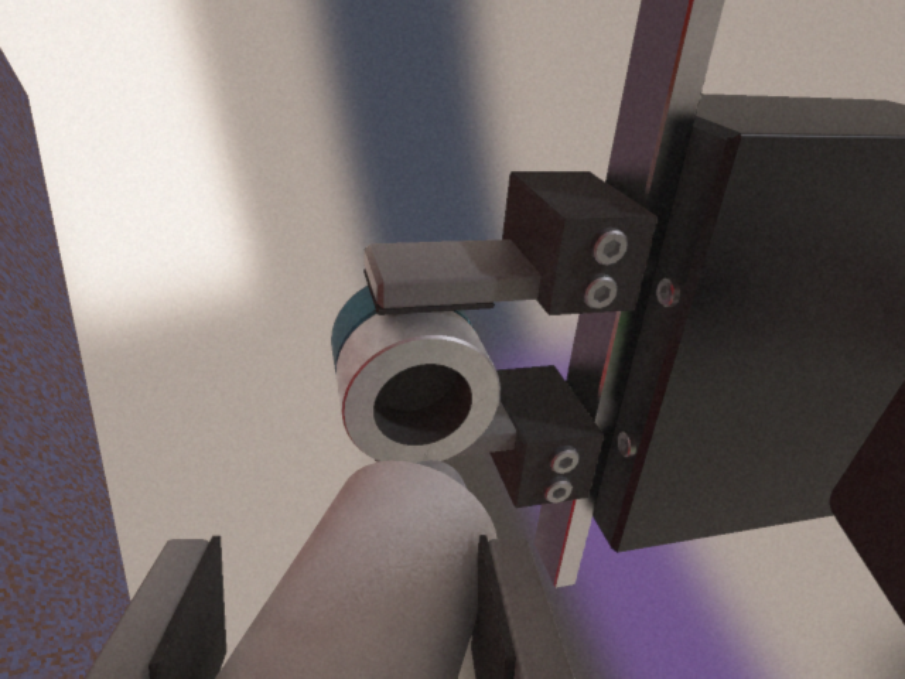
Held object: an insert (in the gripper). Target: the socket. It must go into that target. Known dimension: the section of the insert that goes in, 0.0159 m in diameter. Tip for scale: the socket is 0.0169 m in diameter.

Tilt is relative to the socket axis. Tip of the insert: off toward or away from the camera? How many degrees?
Away, 10°
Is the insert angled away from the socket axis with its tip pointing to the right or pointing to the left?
Right
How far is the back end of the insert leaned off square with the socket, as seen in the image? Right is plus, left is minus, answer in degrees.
-29°
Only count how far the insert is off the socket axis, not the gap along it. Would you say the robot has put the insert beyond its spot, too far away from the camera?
Yes
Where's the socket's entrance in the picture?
(423,406)
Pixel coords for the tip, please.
(437,481)
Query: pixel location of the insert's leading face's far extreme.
(442,502)
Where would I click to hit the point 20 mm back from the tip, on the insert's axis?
(388,584)
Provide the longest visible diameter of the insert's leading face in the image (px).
53 px
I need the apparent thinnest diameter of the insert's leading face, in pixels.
38 px
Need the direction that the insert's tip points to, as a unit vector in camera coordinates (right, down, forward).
[0.29, -0.47, 0.83]
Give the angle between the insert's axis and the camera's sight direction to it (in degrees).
45°
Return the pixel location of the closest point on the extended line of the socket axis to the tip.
(441,458)
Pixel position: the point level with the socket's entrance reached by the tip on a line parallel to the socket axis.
(421,428)
